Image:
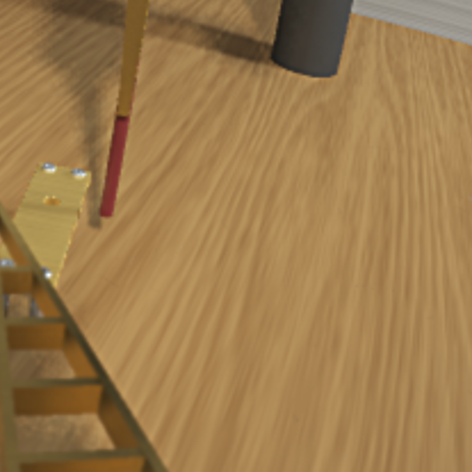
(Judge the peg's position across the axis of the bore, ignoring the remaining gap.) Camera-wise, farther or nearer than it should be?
Nearer

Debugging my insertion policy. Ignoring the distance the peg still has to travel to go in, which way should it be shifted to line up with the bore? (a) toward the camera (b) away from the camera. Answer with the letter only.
b

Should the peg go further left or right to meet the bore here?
left

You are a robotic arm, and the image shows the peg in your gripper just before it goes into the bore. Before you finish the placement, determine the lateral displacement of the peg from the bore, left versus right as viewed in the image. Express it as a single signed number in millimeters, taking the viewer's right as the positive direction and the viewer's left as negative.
+22.7 mm

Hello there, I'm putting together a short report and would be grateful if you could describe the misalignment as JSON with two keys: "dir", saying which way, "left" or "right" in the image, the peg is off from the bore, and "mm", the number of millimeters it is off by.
{"dir": "right", "mm": 22.7}
